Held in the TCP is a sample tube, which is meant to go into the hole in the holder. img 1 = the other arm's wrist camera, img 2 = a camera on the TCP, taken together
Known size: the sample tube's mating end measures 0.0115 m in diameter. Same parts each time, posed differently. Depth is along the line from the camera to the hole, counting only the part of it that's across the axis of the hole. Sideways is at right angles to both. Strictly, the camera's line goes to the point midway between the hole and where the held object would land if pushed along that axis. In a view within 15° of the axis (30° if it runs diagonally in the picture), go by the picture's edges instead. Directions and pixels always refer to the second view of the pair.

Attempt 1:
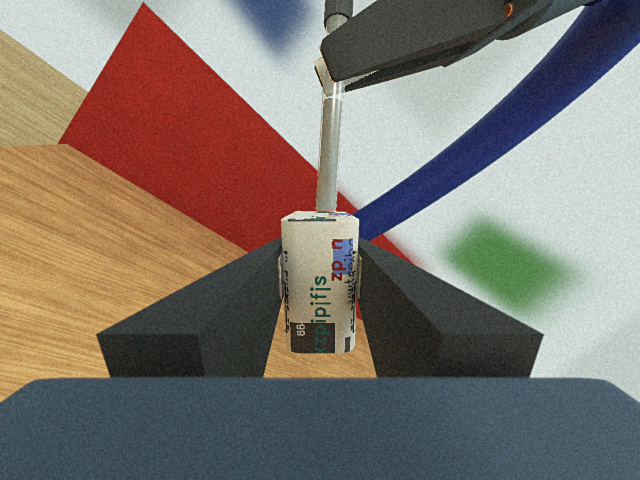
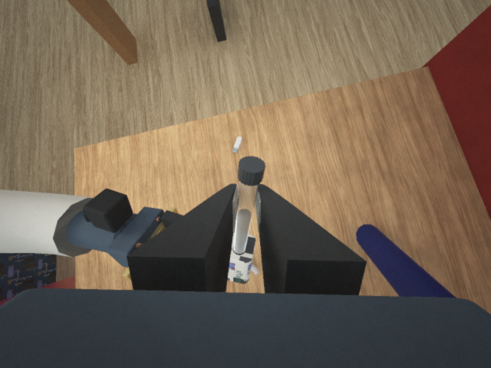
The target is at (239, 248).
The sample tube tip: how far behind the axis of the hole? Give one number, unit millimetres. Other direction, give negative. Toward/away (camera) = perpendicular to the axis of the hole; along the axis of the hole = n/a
0.0
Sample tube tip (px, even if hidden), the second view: (239, 248)
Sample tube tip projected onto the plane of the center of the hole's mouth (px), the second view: (239, 248)

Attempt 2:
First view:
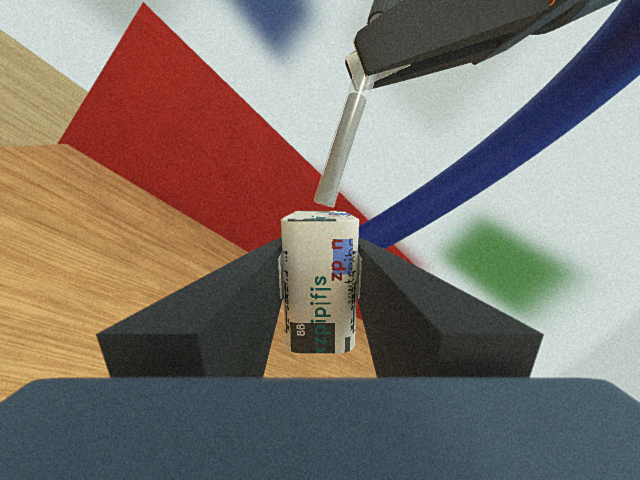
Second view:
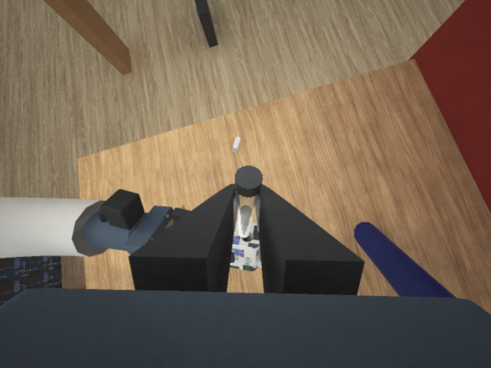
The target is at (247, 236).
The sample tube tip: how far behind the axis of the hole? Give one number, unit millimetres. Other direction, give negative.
2.0
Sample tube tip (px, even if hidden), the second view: (244, 232)
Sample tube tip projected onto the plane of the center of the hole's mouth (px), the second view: (243, 234)

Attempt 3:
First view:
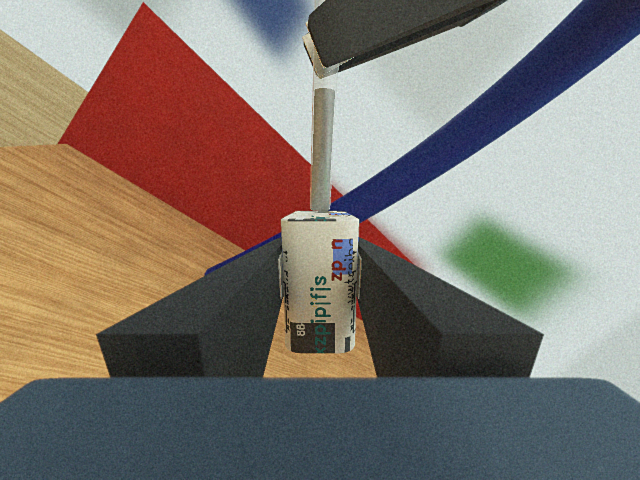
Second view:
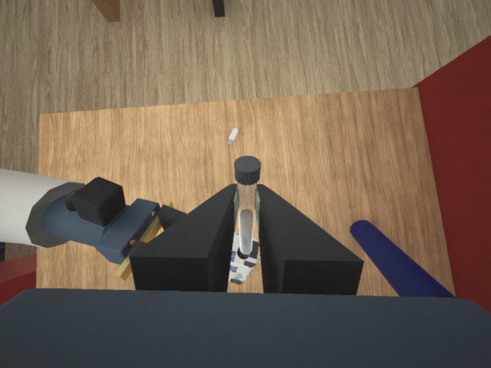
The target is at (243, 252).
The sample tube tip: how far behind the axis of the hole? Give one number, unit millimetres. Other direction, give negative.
3.5
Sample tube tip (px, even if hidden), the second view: (246, 249)
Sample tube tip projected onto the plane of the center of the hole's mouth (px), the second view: (245, 249)

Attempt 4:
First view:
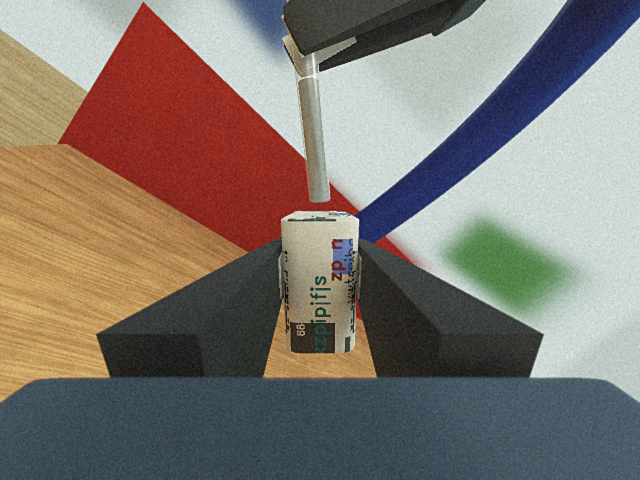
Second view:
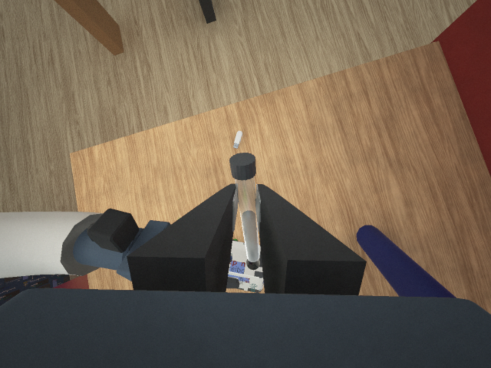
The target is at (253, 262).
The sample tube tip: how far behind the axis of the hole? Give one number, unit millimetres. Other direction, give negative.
3.1
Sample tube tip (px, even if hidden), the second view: (253, 256)
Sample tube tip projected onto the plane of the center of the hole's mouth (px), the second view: (253, 259)

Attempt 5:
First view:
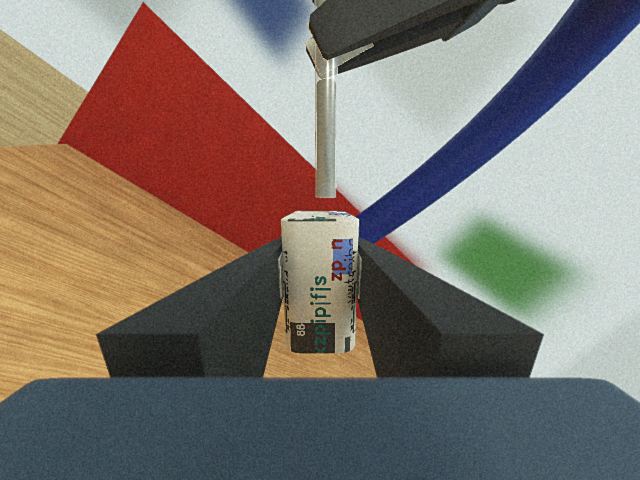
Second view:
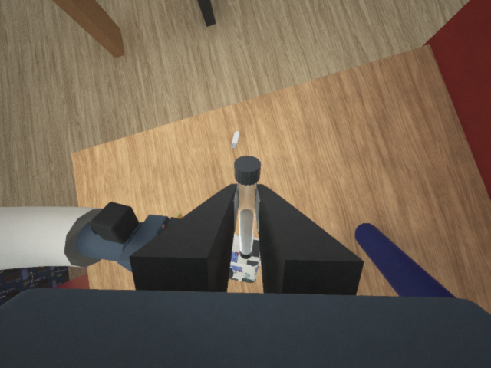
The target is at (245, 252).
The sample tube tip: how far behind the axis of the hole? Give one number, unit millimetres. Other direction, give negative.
0.0
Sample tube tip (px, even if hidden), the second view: (246, 249)
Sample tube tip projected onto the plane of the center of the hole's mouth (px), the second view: (245, 252)

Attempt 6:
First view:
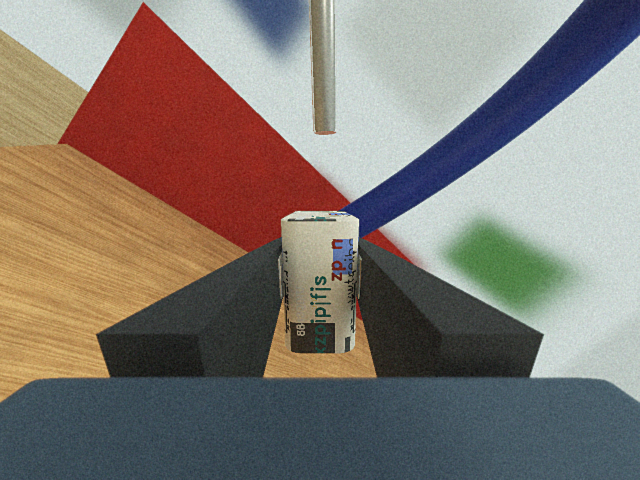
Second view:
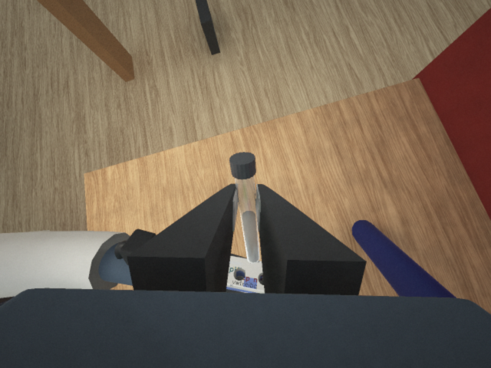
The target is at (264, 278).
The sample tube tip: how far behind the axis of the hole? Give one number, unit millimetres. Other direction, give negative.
0.3
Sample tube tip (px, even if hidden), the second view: (253, 258)
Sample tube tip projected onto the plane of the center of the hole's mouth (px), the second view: (252, 275)
